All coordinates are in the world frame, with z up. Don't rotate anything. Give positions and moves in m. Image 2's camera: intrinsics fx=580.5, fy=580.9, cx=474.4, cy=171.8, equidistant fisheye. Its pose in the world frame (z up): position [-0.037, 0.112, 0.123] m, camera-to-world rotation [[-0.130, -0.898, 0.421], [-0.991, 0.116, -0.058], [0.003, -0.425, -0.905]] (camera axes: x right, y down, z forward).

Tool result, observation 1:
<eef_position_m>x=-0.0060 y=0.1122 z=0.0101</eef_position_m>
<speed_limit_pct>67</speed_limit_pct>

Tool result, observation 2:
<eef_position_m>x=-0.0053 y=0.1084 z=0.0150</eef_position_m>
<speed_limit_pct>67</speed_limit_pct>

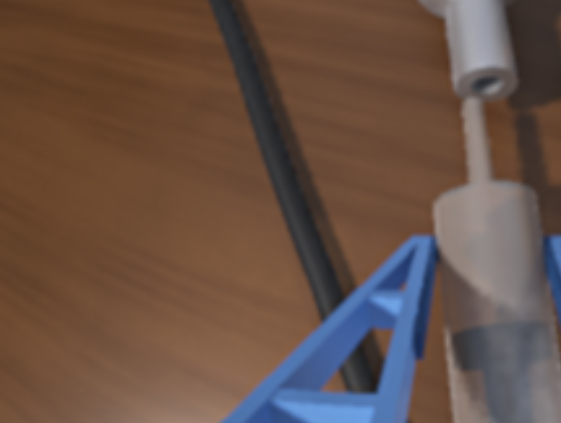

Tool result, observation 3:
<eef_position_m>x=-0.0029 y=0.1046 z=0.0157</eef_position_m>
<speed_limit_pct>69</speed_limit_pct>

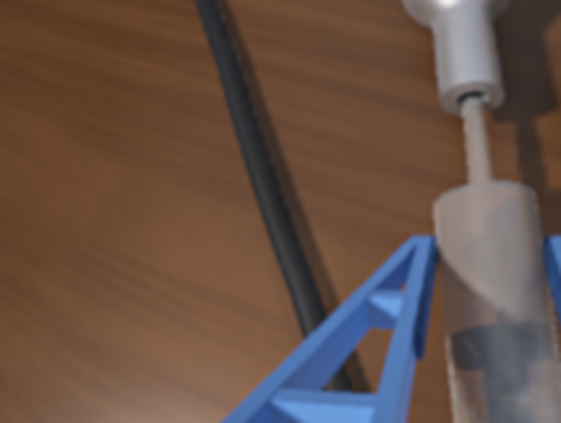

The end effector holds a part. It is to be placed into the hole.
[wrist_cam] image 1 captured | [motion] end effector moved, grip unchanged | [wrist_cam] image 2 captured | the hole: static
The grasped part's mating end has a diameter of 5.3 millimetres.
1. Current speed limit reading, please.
69%
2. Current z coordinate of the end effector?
0.0157
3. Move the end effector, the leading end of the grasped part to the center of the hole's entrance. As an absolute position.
x=-0.0027 y=0.1046 z=0.0169
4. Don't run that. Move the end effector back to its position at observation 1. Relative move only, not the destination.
x=-0.0031 y=0.0076 z=-0.0056
